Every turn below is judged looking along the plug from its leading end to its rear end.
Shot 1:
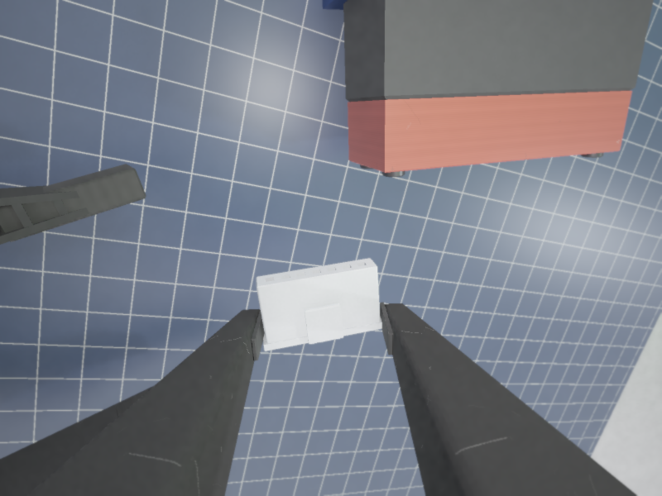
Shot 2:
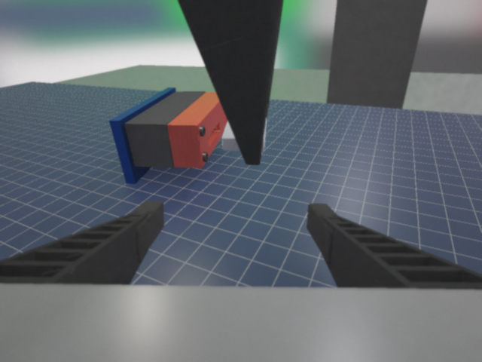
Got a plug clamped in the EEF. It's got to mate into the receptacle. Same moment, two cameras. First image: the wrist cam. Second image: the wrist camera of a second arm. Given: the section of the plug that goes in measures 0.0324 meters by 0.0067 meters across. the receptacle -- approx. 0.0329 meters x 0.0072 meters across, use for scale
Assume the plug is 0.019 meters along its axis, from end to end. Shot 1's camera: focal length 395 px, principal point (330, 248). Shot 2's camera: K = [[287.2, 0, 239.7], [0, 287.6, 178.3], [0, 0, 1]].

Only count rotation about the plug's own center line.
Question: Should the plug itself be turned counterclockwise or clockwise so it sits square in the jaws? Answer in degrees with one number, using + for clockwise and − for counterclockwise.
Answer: 10.2
